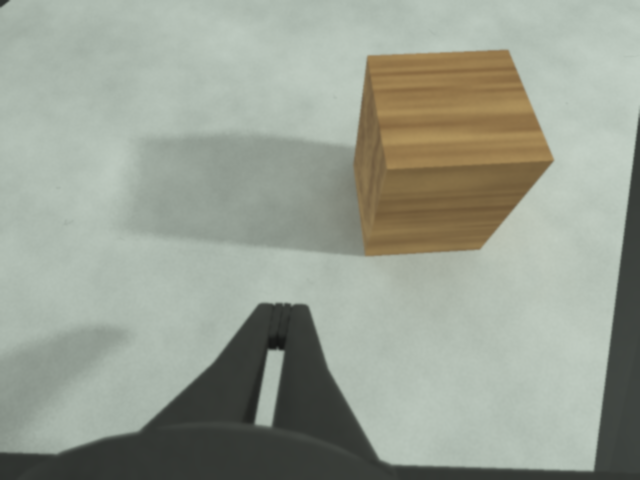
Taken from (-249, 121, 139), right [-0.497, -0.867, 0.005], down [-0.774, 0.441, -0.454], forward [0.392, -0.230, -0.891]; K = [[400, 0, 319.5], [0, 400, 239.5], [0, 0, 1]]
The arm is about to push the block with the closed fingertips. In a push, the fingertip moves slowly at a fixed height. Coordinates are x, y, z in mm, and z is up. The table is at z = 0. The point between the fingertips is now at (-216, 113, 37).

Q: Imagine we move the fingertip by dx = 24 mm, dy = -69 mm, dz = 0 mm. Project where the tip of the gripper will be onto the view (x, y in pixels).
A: (438, 146)

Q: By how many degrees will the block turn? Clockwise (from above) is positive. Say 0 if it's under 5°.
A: 0

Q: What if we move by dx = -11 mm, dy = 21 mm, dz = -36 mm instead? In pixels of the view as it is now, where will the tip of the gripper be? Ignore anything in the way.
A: (249, 403)
